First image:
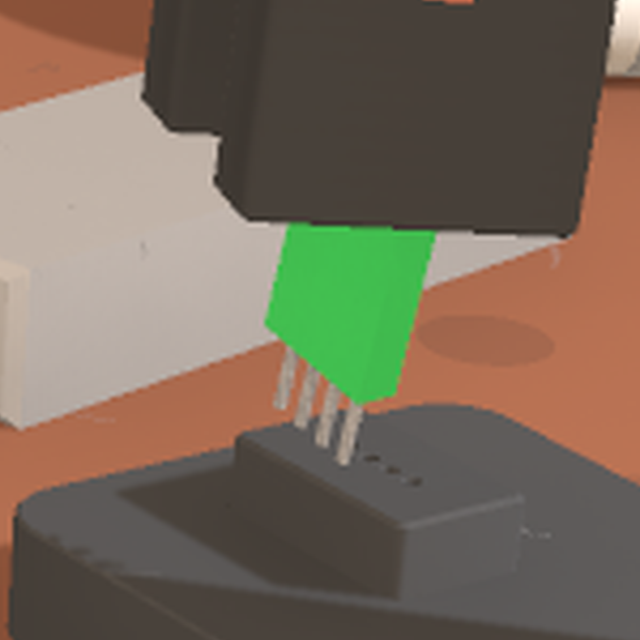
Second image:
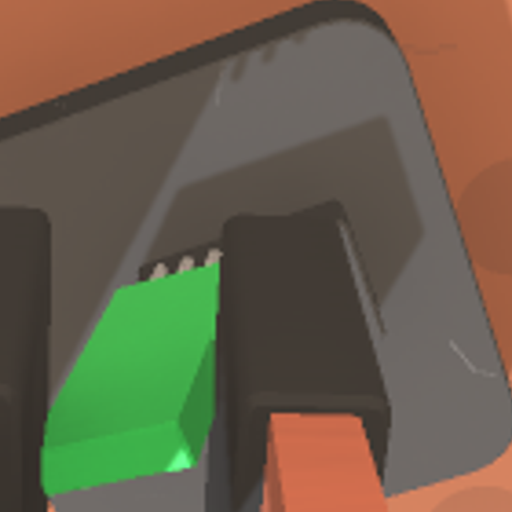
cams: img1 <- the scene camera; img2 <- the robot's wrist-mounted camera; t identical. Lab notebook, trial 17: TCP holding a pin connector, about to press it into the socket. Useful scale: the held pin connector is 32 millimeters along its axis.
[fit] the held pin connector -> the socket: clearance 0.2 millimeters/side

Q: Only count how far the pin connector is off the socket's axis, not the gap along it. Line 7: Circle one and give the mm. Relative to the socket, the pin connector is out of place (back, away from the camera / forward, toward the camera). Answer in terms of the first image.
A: Forward, toward the camera, 8 mm
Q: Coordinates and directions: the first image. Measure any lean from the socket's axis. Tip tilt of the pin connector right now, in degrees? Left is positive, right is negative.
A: +8°
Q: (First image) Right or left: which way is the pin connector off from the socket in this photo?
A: It's off to the left.
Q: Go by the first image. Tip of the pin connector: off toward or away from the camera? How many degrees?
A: Away, 9°
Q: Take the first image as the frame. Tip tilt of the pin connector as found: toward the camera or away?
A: As found, the tip is tilted 9° away from the camera.
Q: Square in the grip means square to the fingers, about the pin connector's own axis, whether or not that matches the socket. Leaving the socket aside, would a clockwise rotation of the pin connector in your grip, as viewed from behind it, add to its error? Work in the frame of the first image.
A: No
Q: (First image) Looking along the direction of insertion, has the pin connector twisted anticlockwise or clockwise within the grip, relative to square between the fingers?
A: anticlockwise
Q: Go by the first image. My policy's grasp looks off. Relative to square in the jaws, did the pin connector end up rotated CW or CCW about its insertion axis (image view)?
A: CCW
